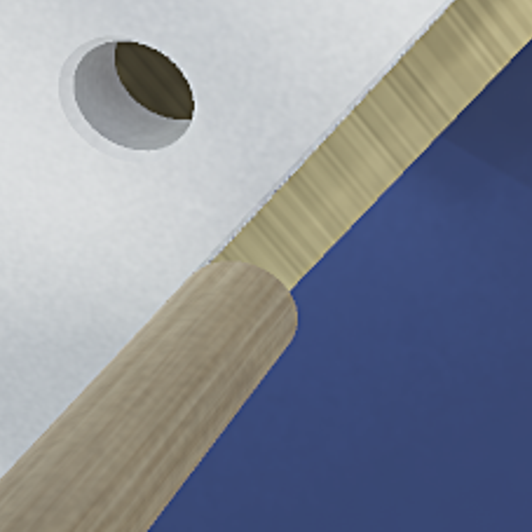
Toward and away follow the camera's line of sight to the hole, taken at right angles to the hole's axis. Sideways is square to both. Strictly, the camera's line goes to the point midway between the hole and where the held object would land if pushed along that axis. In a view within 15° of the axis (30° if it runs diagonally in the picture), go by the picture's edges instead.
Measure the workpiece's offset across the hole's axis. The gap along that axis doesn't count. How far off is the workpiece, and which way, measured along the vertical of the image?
20.0 mm toward the bottom
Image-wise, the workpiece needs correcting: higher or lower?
Higher
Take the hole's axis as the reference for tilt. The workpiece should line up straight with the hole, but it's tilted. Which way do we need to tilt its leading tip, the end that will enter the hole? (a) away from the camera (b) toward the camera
b
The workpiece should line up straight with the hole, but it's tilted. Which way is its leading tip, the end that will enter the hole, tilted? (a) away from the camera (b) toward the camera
a
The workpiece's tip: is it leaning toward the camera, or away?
away
